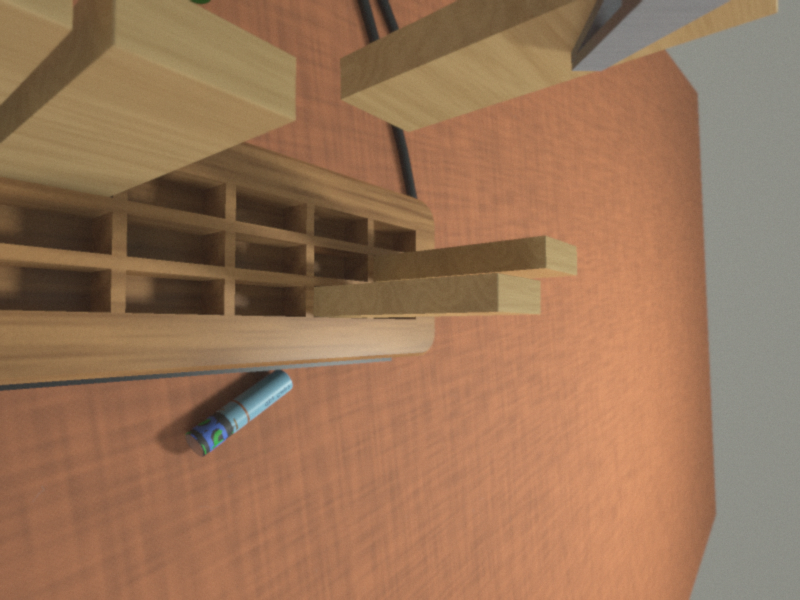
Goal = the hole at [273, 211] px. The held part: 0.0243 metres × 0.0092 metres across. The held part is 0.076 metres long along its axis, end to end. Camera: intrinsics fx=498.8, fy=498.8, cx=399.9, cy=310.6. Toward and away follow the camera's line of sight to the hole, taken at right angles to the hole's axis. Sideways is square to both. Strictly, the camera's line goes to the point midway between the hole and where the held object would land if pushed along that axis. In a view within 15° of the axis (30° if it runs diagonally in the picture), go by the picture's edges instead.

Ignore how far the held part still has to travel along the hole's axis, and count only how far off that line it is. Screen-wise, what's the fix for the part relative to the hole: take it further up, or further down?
Take it further down on the screen.
